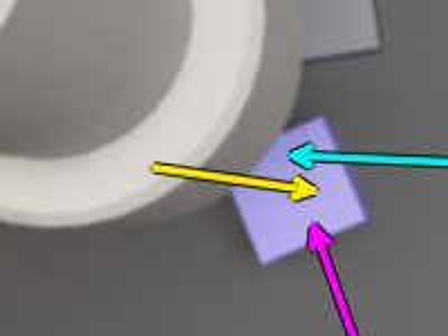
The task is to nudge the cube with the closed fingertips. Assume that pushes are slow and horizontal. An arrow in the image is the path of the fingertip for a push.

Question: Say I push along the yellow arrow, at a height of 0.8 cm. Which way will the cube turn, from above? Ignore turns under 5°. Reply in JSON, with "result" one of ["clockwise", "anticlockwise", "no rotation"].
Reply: {"result": "clockwise"}
